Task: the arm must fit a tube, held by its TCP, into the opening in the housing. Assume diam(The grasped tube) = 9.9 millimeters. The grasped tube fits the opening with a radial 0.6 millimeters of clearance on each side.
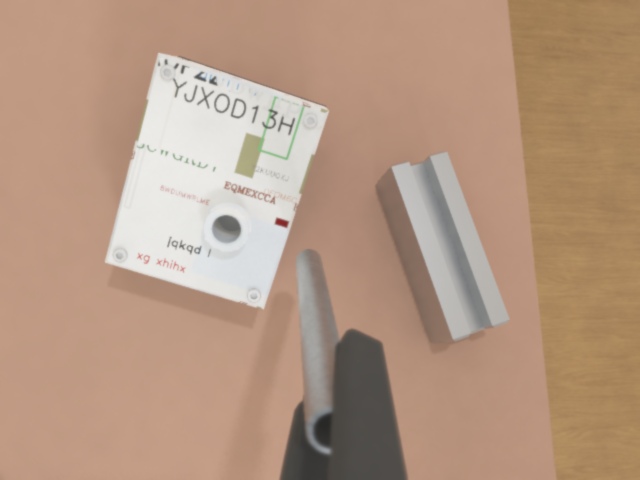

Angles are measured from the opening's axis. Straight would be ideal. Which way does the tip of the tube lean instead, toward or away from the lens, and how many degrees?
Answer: Away from the lens, 2°
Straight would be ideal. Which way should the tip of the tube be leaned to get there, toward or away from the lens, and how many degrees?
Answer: Toward the lens, 2°
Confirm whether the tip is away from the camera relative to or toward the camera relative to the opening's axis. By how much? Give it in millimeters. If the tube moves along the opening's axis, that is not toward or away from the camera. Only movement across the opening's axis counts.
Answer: 5 mm away
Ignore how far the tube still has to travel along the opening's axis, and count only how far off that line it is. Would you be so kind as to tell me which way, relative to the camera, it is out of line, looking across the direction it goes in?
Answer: Away from the camera
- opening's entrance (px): (226, 229)
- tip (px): (308, 261)
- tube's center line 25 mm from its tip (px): (311, 280)
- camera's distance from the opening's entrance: 22.9 cm
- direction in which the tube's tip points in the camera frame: [-0.05, -0.22, 0.97]
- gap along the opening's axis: 2 mm
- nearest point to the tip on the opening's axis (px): (225, 230)
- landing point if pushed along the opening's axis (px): (308, 260)
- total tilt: 2°
